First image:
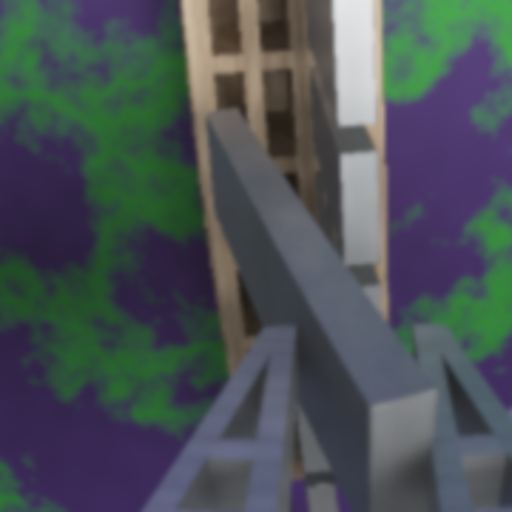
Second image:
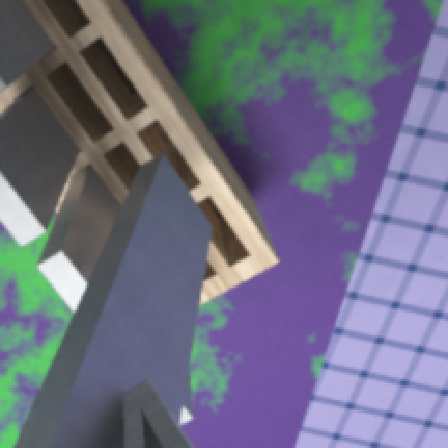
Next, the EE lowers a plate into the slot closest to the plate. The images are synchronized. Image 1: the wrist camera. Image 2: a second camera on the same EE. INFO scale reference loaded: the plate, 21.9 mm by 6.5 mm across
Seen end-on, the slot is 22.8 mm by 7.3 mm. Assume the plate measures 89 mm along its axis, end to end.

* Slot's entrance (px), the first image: (232, 117)
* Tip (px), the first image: (225, 161)
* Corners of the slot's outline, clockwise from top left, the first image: (213, 73), (244, 71), (251, 160), (222, 162)
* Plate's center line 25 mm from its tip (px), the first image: (252, 213)
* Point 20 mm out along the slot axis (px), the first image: (231, 149)
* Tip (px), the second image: (177, 196)
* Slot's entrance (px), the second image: (169, 158)
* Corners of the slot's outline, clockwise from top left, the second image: (135, 133), (157, 118), (202, 183), (180, 197)
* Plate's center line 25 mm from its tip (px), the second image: (159, 255)
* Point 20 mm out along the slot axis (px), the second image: (170, 184)
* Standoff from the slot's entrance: 28.0 mm
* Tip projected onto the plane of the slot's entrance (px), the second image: (173, 158)
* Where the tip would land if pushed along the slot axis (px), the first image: (227, 115)

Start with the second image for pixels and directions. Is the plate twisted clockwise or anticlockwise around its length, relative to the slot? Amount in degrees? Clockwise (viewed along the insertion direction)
1° clockwise

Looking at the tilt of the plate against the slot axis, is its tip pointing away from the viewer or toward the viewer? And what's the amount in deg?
6° toward

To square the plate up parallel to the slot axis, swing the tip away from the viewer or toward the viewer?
Away
